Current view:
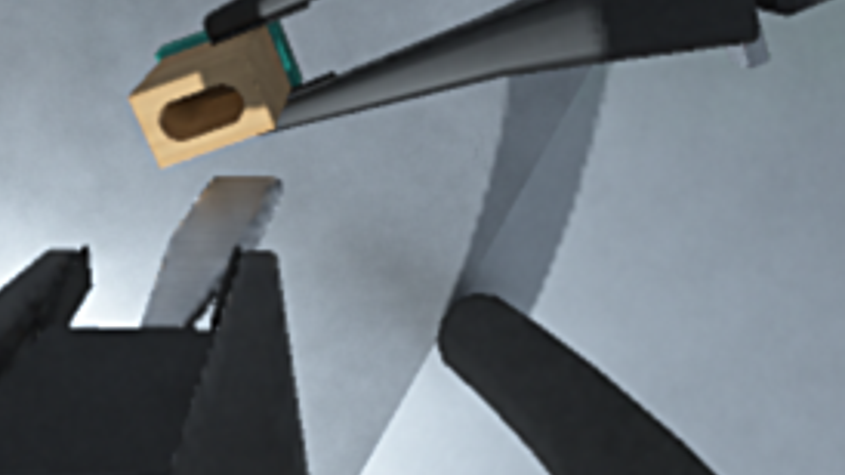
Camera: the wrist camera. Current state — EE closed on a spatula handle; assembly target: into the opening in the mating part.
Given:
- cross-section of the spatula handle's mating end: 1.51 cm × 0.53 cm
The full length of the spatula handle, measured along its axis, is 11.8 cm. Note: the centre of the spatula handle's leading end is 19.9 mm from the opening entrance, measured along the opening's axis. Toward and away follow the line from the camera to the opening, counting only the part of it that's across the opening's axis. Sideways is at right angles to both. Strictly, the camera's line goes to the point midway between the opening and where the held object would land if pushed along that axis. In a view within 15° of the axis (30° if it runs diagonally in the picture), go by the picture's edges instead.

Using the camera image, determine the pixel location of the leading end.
(249, 183)
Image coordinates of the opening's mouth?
(201, 112)
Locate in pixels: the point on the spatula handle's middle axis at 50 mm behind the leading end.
(201, 265)
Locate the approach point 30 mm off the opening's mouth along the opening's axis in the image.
(174, 155)
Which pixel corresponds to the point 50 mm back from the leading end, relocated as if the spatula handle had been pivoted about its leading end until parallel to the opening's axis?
(208, 284)
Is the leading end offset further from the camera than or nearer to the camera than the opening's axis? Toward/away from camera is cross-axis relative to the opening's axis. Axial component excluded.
Further
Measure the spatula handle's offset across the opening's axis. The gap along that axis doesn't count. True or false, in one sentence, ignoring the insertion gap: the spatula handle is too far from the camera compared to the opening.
True, it is too far from the camera.
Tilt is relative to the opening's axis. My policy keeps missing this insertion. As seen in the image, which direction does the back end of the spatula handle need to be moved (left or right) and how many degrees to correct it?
Right, 2.7 degrees
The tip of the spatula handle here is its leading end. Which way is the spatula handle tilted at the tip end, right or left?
Right
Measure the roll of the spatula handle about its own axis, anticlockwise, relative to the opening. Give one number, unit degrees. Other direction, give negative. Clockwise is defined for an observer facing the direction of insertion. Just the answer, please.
-20.4
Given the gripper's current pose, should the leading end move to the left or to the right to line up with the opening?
Left
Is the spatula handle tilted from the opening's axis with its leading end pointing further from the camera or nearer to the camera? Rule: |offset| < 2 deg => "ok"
Further
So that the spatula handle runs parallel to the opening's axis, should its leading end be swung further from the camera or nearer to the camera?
Nearer
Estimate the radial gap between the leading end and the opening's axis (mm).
15.2 mm
